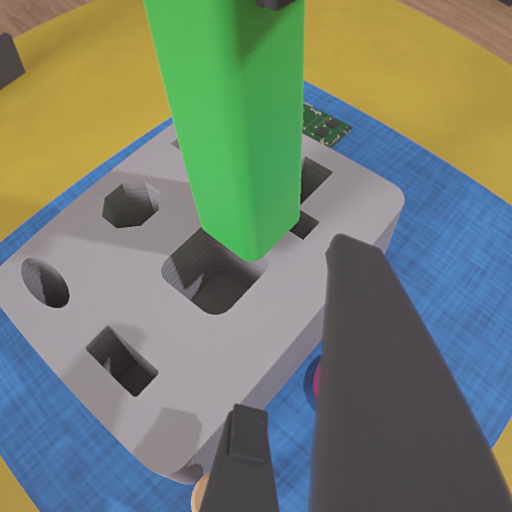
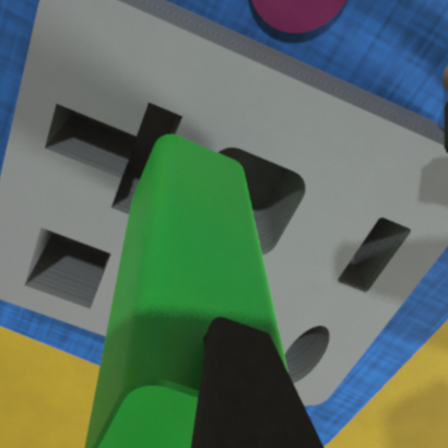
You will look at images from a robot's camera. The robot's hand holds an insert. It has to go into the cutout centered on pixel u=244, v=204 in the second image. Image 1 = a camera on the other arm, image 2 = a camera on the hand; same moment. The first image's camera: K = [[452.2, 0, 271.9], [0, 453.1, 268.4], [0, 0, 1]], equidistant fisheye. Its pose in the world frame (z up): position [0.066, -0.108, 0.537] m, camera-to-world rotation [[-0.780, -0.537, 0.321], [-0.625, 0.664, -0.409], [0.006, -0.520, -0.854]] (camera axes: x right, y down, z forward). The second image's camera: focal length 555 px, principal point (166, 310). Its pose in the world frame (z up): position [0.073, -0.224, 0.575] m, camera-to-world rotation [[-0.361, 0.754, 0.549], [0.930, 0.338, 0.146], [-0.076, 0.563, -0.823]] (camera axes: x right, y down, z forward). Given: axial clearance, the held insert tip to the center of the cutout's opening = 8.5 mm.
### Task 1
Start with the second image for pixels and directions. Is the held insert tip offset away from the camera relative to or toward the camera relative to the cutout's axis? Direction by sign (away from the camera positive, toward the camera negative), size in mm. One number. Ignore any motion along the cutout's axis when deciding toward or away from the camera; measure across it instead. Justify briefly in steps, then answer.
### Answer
The second image: tip at (186, 189), cutout at (244, 204)
The first image: tip at (250, 219), cutout at (214, 265)
Let g be the gap along the axis, d the offset away from the second image's camera, and s the offset to the right in the second image
s ≈ -23.2 mm
In the second image it looks -8.8 mm out along the axis: 0.4 g + 0.91 d + 0.11 s = -8.8
In the first image it looks 20.2 mm across the axis (right is positive): -0.88 d - 0.47 s = 20.2
Solving: g = 8.4 mm, d = -10.6 mm
So: -10.6

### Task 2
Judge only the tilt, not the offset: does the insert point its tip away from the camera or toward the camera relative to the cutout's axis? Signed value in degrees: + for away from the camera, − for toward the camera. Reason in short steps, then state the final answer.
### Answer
Tip at (186, 189)
50 mm back along its center line: (186, 253)
If it were straight, that would be at (179, 250)
The difference has a component of 3.6 px away from the camera
At about 2.81 px/mm, that's 3.6 / 2.81 = 1.3 mm
Its rear end leans asin(1.3 / 50) = 1° that way, so its tip points toward the camera
So: -1

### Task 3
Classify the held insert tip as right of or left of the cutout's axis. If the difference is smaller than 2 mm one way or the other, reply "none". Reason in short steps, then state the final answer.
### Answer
Tip at (186, 189), cutout at (244, 204)
Gap along the axis ≈ 8.5 mm
Pushed straight in, it lands at (187, 181)
Its miss has a component of 57.5 px left
Scale that way ≈ 2.48 px/mm
Offset = 57.5 / 2.48 = 23.2 mm
So: Left

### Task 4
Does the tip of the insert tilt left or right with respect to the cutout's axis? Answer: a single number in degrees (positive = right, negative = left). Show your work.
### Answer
Tip at (186, 189)
50 mm back along its center line: (186, 253)
If it were straight, that would be at (179, 250)
The difference has a component of 7.1 px right
At about 3.17 px/mm, that's 7.1 / 3.17 = 2.2 mm
Its rear end leans asin(2.2 / 50) = 3° that way, so its tip points left
So: -3

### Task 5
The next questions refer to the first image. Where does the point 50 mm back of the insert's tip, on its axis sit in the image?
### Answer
(240, 142)

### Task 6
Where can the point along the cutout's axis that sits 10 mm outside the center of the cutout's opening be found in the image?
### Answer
(212, 253)

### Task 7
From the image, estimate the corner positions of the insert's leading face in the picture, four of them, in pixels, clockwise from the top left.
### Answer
(197, 224), (247, 179), (302, 215), (253, 265)

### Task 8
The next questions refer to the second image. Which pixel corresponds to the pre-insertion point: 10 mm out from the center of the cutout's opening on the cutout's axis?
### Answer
(246, 215)

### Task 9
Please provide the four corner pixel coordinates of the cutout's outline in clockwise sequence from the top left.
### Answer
(220, 140), (313, 179), (266, 261), (180, 228)

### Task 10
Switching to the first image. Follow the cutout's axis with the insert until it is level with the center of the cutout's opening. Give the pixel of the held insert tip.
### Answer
(250, 230)

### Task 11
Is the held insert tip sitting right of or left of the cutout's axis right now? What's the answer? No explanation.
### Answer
Right

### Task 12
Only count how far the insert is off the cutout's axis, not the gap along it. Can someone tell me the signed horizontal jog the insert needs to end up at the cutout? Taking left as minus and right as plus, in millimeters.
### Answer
-18.8 mm
